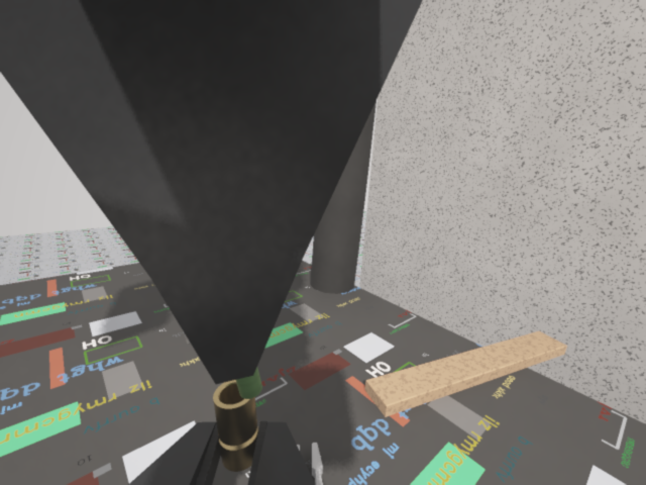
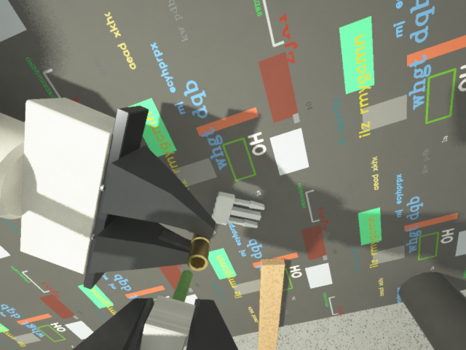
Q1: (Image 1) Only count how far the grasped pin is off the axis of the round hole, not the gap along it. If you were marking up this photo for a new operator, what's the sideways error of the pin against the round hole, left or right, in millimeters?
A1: Right, 4.5 mm

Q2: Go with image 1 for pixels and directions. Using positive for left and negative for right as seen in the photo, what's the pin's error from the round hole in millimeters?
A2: -4.5 mm

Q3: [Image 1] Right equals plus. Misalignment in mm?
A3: 4.5 mm

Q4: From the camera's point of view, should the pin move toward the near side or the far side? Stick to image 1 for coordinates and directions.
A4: Toward the far side.

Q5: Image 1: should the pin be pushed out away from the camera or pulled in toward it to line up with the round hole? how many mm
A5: pushed out away from the camera, 4.7 mm

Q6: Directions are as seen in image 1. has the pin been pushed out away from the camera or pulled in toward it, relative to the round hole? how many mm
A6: pulled in toward the camera, 4.7 mm

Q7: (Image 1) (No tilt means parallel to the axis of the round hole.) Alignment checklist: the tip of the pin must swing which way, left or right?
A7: left
